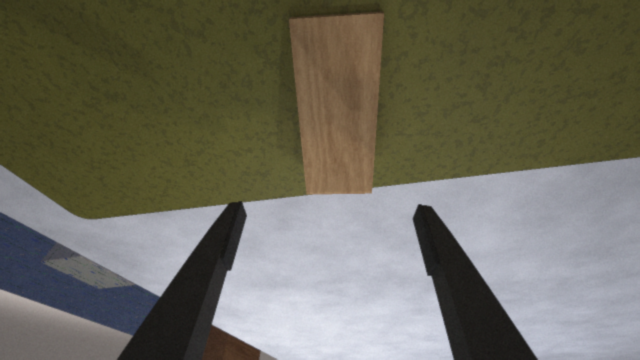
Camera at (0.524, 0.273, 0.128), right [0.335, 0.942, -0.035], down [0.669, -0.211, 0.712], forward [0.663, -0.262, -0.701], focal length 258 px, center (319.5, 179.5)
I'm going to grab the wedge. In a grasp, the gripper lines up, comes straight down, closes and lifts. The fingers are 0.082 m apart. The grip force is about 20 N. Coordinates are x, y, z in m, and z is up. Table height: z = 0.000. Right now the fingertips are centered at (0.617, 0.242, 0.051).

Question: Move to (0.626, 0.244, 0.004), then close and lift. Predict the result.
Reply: It's held firmly, and lifts cleanly.

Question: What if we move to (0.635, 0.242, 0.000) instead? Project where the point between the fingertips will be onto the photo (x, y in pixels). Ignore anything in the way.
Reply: (338, 165)

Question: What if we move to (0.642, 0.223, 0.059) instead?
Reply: (309, 254)

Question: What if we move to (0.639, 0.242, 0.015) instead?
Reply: (339, 185)

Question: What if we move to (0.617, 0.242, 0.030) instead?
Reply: (329, 179)
